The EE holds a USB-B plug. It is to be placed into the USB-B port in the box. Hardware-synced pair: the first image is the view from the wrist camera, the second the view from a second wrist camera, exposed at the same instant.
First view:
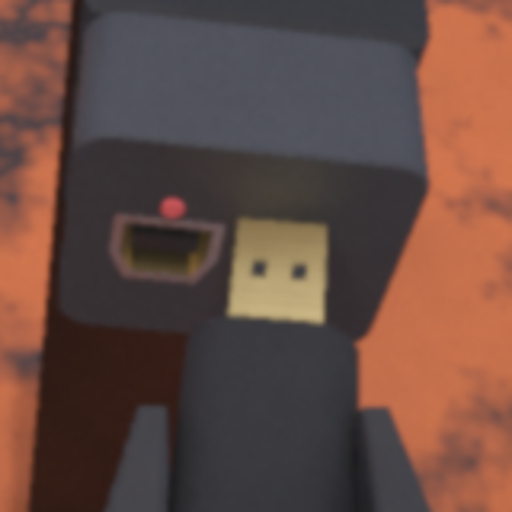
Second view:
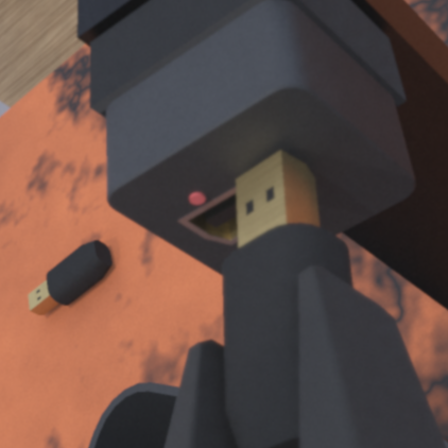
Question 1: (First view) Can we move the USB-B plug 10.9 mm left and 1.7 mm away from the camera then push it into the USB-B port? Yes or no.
No. Tilt the USB-B plug's rear end 4° right, pivoting on its tip. Turn it 8° clockwise, as seen from its rear end. Then make that move, and push it straight in.
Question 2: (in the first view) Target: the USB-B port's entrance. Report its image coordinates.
(164, 250)
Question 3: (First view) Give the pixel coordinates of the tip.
(281, 245)
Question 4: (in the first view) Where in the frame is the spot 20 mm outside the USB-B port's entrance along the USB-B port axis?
(155, 439)
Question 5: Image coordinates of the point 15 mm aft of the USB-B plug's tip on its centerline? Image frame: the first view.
(270, 382)
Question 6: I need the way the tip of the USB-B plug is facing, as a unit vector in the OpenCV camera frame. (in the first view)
[0.10, -0.76, 0.65]
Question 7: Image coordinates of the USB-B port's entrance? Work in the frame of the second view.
(229, 219)
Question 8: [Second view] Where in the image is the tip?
(278, 174)
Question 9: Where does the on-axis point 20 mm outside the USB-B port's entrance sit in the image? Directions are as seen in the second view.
(244, 352)
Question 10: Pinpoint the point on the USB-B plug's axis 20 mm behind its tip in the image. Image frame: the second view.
(288, 316)
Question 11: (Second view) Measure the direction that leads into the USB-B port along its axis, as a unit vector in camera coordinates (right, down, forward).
[-0.10, -0.74, 0.66]
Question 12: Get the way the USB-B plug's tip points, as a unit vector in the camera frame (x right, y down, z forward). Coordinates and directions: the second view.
[-0.04, -0.78, 0.63]
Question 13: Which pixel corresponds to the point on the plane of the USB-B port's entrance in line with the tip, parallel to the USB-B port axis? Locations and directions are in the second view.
(278, 171)
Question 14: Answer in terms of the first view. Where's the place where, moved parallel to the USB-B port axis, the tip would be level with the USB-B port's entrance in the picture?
(281, 241)
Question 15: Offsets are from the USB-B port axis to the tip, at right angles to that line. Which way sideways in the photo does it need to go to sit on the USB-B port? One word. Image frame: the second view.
left
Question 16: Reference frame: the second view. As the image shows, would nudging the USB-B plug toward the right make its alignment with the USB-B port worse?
Yes
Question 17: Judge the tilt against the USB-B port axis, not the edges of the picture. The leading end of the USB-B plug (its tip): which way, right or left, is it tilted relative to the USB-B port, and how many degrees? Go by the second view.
Right, 4°
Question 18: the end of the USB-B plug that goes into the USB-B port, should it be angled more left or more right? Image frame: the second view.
left
